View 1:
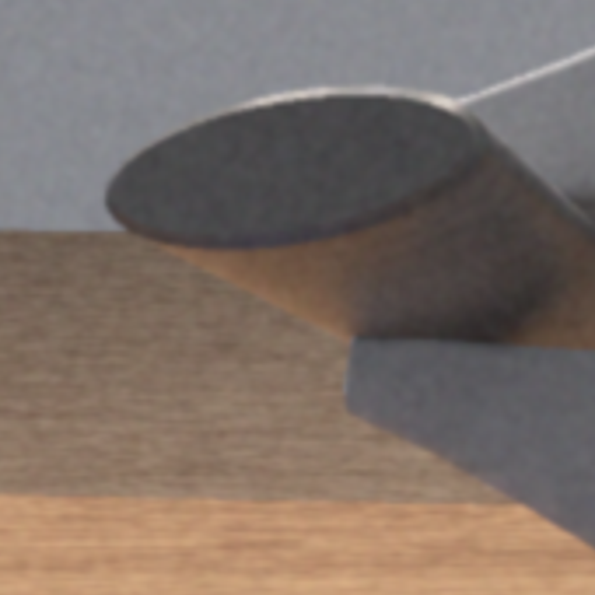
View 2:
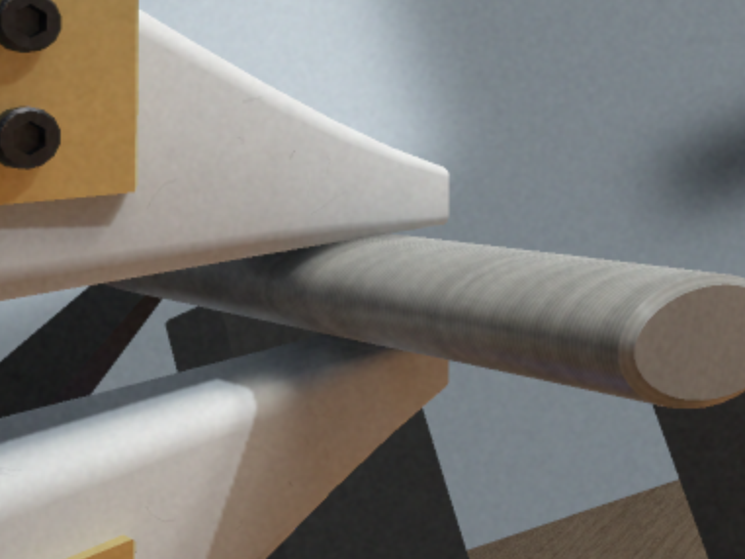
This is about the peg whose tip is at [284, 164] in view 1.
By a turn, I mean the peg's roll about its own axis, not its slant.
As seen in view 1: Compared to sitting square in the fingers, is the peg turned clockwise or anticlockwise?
anticlockwise
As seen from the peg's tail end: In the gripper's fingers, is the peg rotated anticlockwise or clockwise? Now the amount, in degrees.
10° clockwise
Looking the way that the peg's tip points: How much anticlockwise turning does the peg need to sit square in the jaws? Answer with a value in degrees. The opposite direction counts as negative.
10
